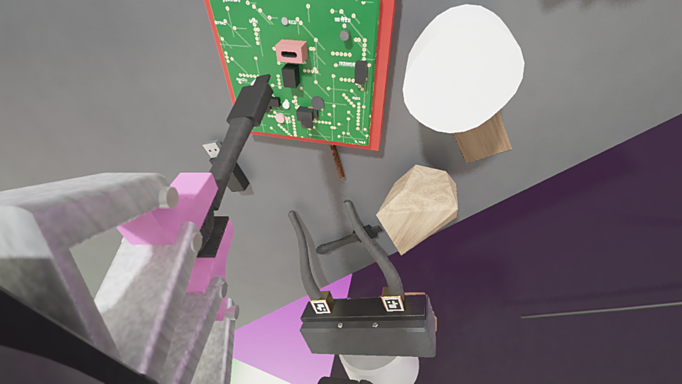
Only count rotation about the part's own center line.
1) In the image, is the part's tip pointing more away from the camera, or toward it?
away

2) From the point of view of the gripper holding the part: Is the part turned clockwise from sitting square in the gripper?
no

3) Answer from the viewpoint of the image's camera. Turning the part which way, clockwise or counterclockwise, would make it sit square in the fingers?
clockwise

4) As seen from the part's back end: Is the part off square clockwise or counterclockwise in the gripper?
counterclockwise

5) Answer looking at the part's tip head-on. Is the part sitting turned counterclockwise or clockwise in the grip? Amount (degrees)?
clockwise, 17 degrees
